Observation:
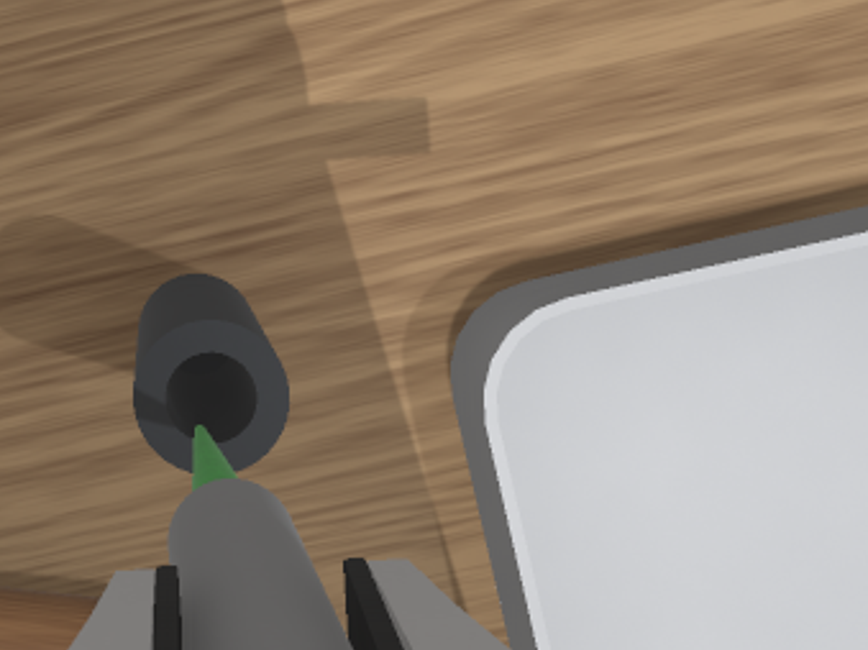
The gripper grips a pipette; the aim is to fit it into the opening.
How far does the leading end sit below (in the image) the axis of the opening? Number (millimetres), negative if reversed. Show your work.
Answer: Leading end at (199, 430), opening at (211, 398)
Gap along the axis ≈ 1.3 mm
Pushed straight in, it lands at (199, 428)
Its miss has a component of 30.6 px down in the image
Scale that way ≈ 6.08 px/mm
Offset = 30.6 / 6.08 = 5.0 mm
Answer: +5.0
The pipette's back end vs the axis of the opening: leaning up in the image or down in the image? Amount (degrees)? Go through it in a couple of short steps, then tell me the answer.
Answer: Leading end at (199, 430)
50 mm back along its center line: (227, 529)
If it were straight, that would be at (216, 539)
The difference has a component of 10.8 px up in the image
At about 8.39 px/mm, that's 10.8 / 8.39 = 1.3 mm
Its back end leans asin(1.3 / 50) = 1° that way, so its leading end points down in the image
Answer: Up, 1°
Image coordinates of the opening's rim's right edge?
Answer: (257, 398)
